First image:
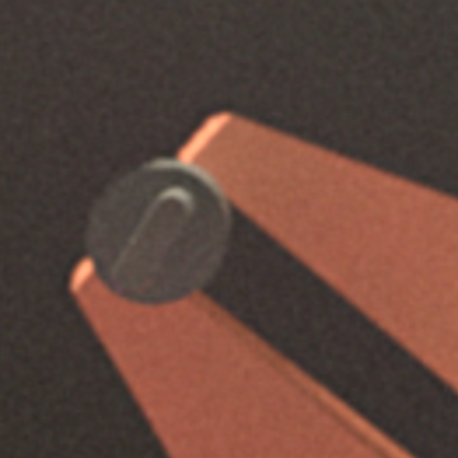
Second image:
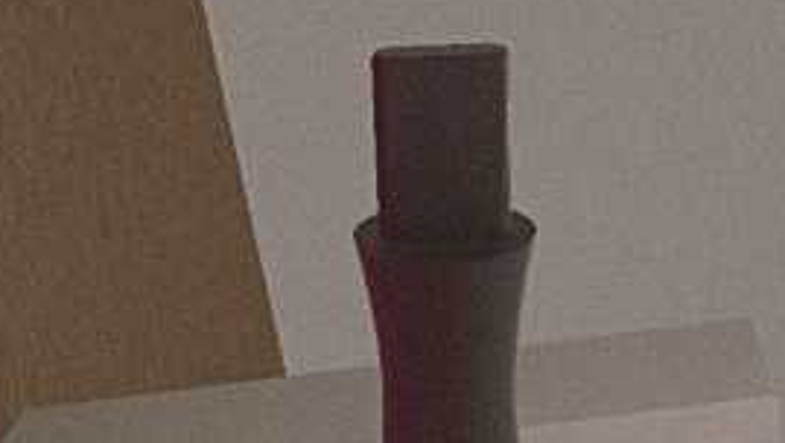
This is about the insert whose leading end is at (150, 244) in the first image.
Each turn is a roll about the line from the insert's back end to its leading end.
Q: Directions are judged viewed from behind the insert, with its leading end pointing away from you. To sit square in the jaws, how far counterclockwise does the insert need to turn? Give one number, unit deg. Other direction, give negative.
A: 10

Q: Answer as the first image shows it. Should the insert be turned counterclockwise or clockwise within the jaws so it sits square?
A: clockwise

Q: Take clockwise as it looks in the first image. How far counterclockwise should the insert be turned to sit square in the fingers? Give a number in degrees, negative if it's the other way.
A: -10
